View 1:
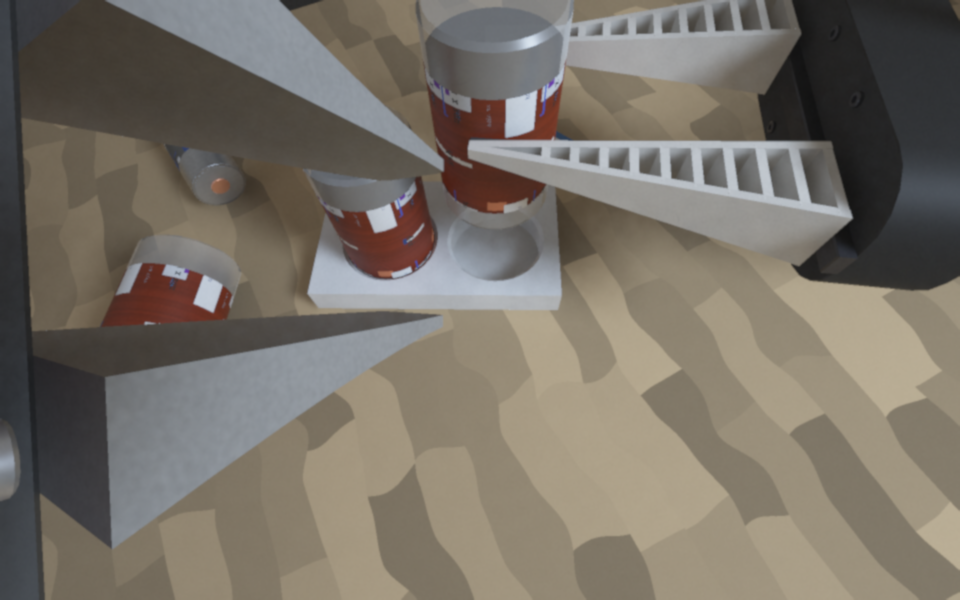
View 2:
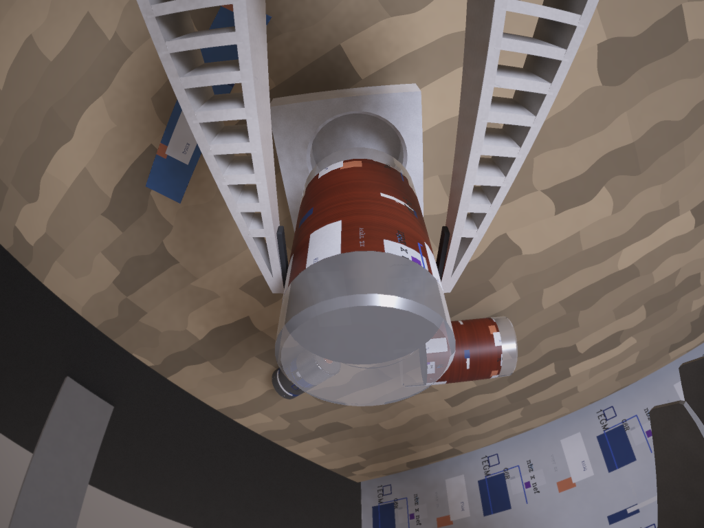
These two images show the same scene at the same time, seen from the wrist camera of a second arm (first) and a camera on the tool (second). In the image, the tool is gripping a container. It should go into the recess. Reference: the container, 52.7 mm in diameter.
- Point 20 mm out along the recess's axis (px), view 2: (357, 174)
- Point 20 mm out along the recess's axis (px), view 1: (495, 218)
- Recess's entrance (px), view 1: (495, 239)
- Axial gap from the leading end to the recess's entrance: 44.1 mm
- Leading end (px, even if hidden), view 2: (359, 197)
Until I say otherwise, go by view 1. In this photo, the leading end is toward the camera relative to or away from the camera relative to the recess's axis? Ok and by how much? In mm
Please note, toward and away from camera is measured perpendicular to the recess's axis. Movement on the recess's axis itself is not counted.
0.0 mm
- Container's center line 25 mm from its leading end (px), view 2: (360, 226)
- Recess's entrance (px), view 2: (357, 159)
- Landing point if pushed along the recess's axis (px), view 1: (495, 239)
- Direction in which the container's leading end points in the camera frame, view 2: [-0.01, -0.63, 0.77]
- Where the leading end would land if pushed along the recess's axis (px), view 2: (357, 159)
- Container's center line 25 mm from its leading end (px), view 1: (495, 153)
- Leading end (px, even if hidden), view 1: (495, 189)
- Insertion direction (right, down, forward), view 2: [-0.01, -0.63, 0.77]
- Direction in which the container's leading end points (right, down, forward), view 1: [0.03, 0.45, 0.89]
